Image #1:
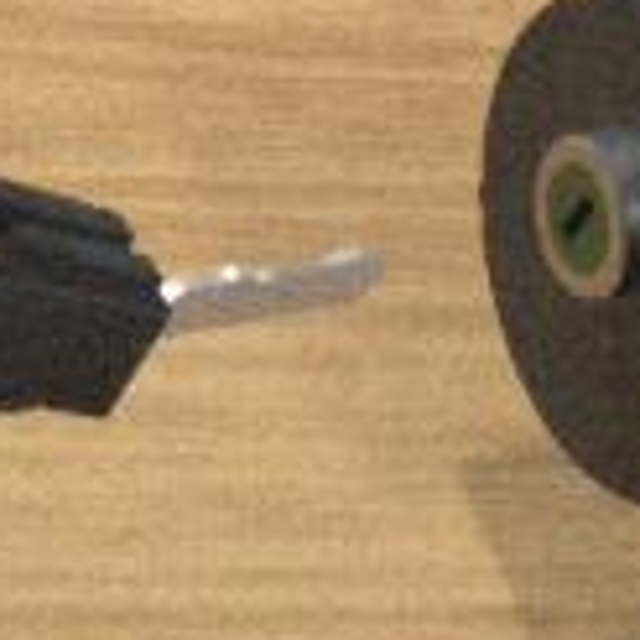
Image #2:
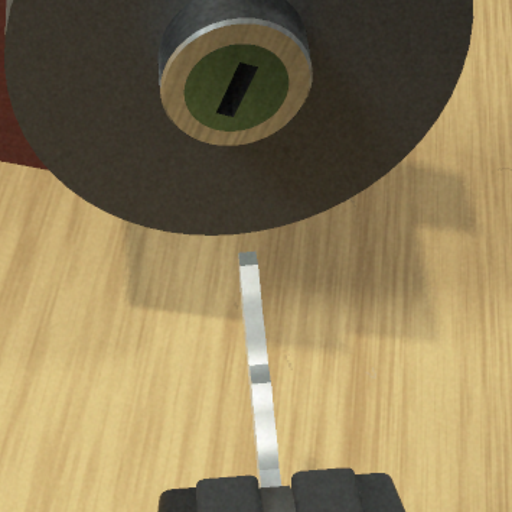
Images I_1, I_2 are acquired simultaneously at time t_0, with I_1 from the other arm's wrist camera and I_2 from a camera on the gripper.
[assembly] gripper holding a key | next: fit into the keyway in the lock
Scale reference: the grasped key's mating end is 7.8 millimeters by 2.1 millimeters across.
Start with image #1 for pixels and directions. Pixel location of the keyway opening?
[577, 219]
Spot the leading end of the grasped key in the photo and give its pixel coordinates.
[379, 265]
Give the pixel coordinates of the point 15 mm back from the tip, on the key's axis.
[260, 288]
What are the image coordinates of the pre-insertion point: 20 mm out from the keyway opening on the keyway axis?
[421, 249]
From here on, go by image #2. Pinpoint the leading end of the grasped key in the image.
[246, 257]
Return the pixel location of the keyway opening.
[236, 90]
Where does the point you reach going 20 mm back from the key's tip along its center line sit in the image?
[262, 409]
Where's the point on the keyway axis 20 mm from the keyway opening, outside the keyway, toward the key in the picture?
[251, 215]
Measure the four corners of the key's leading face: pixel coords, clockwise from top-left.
[238, 252], [255, 251], [255, 262], [238, 264]
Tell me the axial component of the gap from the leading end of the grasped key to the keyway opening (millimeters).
25 mm
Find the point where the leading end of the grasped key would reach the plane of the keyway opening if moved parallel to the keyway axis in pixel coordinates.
[229, 103]
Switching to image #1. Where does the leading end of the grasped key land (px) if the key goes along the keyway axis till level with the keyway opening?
[570, 228]
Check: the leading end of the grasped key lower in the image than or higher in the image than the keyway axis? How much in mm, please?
Lower, 1 mm
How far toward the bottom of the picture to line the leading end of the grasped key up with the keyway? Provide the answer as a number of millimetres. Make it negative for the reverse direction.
-1
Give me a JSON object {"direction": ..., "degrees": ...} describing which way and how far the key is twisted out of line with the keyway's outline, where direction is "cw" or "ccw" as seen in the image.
{"direction": "ccw", "degrees": 24}
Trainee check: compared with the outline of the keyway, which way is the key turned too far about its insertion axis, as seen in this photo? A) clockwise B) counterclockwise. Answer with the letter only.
B
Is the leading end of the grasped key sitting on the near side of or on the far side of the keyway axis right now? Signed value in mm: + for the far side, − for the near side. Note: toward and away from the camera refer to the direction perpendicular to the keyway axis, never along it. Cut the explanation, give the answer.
2
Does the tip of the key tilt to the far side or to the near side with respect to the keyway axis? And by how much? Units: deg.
Near side, 1°
